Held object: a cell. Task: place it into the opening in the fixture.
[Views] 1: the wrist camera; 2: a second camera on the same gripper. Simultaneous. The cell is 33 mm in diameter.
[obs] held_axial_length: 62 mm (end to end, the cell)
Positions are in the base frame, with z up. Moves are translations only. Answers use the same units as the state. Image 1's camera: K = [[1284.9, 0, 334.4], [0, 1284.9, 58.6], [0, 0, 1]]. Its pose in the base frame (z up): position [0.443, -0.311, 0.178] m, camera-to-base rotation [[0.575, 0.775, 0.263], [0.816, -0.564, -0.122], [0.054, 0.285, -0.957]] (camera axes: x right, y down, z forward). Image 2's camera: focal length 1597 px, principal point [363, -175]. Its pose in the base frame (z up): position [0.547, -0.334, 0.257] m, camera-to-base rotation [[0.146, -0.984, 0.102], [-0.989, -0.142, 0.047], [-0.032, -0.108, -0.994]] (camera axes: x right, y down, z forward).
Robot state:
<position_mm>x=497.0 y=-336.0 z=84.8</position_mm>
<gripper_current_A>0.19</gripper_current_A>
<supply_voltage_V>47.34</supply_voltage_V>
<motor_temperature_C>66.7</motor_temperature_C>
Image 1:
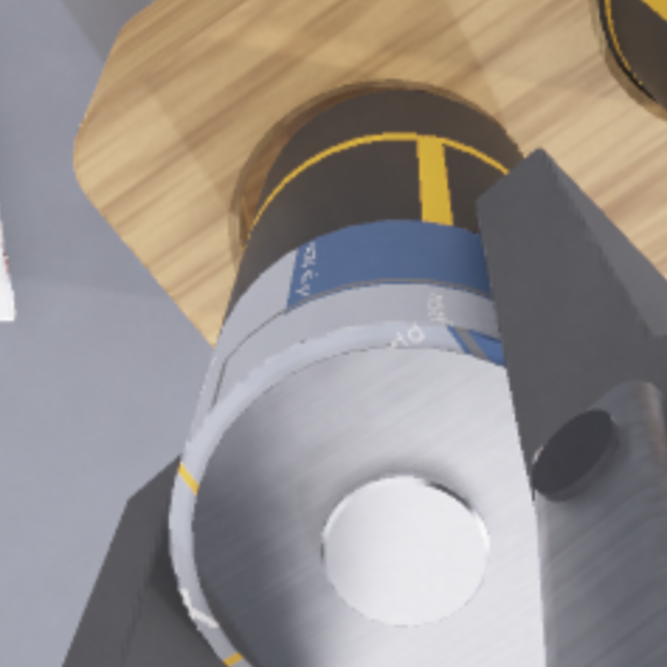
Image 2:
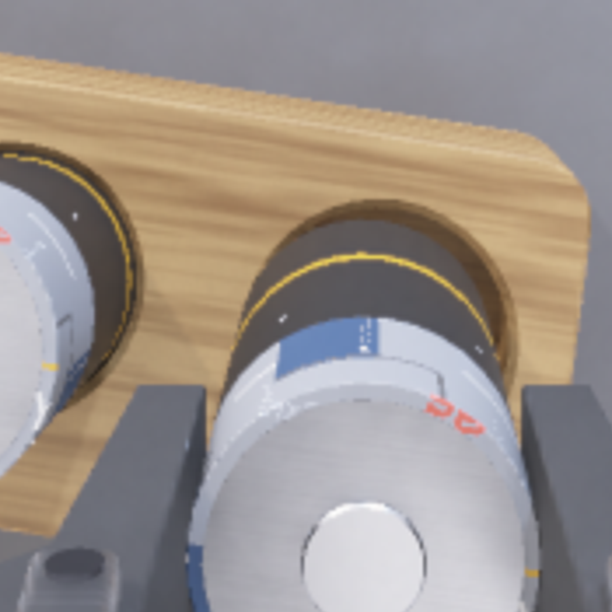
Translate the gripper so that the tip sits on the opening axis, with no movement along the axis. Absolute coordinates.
x=497.3 y=-338.0 z=84.8
